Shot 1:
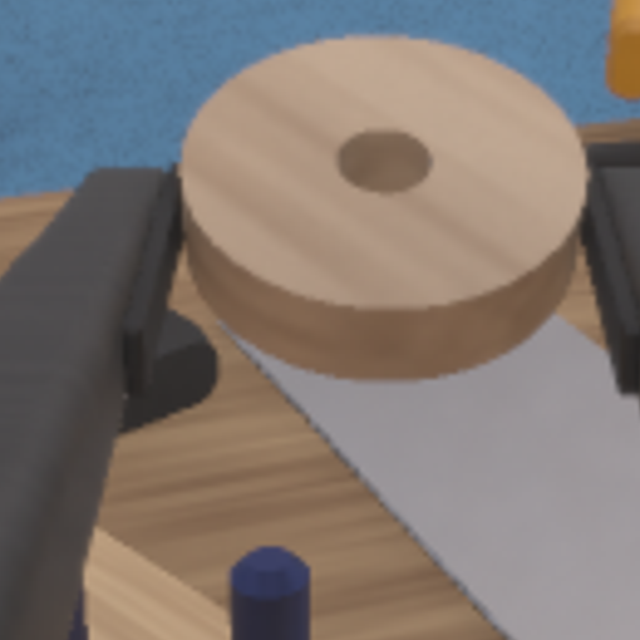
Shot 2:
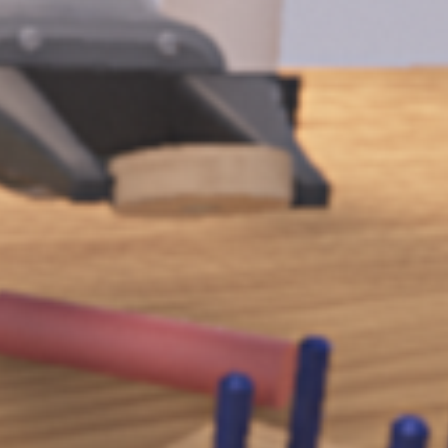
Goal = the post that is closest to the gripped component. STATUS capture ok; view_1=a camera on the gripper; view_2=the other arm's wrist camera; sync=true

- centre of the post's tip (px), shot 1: (268,558)
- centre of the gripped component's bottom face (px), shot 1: (381,236)
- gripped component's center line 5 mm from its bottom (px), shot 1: (383,191)
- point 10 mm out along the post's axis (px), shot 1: (266,460)
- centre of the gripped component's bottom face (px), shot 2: (200,208)
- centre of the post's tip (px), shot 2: (237,374)
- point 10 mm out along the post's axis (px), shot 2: (242,323)
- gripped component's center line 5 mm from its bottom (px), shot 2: (199,180)
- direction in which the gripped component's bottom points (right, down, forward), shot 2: [0.03, 1.00, 0.02]
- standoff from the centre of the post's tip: 31.4 mm
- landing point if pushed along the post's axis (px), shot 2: (185,374)
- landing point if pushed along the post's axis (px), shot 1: (381,560)

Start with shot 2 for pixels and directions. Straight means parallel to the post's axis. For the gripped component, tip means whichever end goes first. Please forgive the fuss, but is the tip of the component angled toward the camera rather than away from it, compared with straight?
Yes

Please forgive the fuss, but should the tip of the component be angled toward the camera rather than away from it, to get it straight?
No

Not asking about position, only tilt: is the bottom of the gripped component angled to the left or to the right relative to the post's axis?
right

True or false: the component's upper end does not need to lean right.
false

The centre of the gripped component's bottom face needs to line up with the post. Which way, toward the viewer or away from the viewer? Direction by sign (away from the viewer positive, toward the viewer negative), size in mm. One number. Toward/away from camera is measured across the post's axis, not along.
2.6

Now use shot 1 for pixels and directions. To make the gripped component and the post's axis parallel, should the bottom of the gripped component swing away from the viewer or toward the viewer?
toward

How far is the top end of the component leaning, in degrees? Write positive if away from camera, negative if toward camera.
-20°
